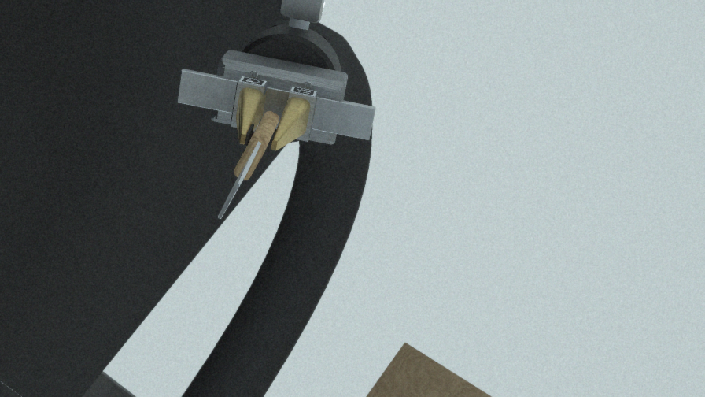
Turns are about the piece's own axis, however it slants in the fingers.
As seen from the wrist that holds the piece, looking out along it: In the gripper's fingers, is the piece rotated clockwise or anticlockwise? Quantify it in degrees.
19 degrees anticlockwise
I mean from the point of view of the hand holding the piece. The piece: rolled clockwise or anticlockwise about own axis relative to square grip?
anticlockwise
